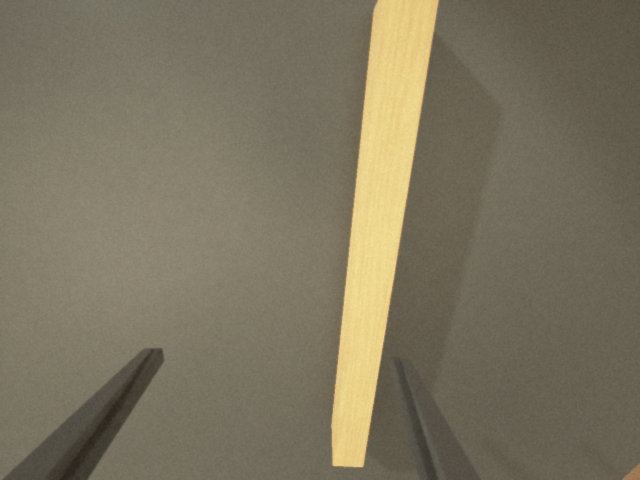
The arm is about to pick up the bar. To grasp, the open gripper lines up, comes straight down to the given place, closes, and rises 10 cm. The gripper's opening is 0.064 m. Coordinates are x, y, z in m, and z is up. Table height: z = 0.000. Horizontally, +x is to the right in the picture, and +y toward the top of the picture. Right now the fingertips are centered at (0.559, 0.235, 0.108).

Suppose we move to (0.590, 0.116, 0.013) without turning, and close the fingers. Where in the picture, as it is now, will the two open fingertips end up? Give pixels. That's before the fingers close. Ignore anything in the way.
(301, 397) and (394, 400)

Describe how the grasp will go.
It's held firmly, and lifts cleanly.
